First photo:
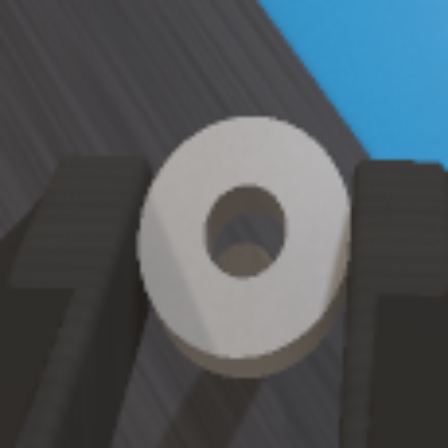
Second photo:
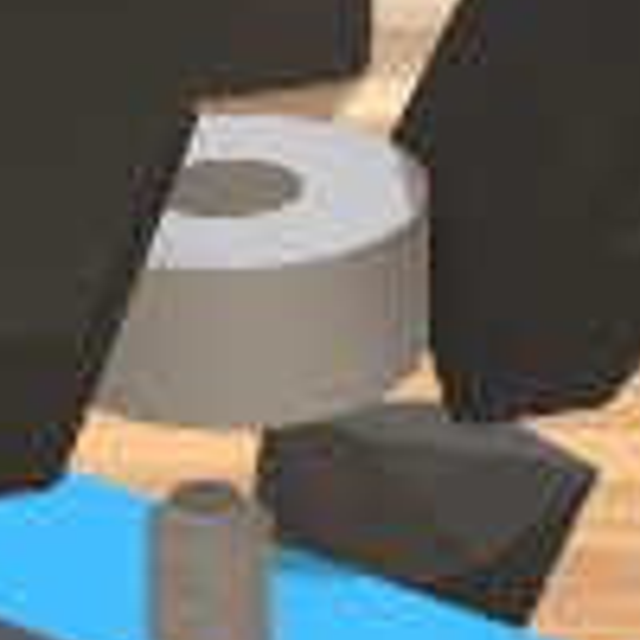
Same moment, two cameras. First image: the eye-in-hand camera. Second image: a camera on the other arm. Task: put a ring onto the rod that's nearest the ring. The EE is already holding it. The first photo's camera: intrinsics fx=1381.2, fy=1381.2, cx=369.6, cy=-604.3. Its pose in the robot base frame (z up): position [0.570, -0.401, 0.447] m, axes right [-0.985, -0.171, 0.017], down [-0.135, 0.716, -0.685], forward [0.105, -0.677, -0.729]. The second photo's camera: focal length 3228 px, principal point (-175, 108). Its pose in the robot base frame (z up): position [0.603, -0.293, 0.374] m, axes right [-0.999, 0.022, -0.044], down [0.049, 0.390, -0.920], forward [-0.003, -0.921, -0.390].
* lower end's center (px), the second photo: (231, 345)
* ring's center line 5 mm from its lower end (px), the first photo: (247, 240)
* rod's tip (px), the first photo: (242, 277)
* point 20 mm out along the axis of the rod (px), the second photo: (208, 115)
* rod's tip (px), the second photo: (207, 497)
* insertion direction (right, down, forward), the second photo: [0.04, 0.92, 0.39]
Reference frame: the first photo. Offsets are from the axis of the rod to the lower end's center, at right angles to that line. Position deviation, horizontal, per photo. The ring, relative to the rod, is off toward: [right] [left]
Right
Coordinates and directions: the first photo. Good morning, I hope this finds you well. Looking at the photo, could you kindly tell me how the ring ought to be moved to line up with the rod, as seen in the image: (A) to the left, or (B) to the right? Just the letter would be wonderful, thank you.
A
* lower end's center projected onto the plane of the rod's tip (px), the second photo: (230, 492)
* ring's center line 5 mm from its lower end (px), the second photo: (228, 248)
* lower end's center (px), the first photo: (251, 256)
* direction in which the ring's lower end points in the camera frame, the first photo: [0.01, 0.71, 0.70]
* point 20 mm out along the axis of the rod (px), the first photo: (230, 224)
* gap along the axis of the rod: 8 mm
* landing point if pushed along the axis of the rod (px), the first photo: (255, 275)
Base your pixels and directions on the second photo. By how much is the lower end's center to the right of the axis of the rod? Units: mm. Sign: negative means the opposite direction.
1
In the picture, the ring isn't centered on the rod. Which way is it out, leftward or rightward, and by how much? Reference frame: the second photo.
Rightward, 1 mm
